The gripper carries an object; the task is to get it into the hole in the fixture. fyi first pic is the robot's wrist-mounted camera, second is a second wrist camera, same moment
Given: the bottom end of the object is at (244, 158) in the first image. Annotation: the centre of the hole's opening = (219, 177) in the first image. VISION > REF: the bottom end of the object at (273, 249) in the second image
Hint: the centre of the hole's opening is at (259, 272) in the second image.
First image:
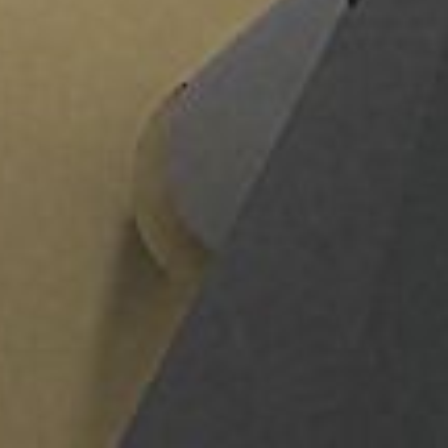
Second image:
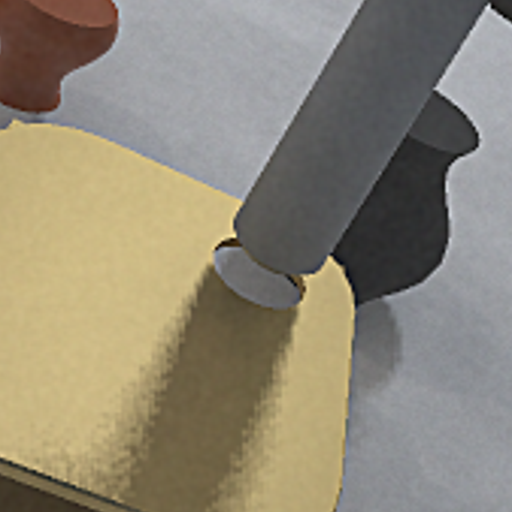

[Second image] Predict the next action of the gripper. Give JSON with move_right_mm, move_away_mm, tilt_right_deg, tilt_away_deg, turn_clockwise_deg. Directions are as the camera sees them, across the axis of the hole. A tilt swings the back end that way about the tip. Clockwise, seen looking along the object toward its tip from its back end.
{"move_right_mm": 0.0, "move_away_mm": 0.0, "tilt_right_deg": 0, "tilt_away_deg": 0, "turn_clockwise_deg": 0}
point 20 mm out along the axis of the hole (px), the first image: (320, 95)
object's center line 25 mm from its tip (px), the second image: (346, 131)
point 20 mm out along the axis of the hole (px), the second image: (316, 179)
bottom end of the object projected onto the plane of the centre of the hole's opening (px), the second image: (259, 272)
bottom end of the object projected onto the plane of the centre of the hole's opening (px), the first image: (220, 178)
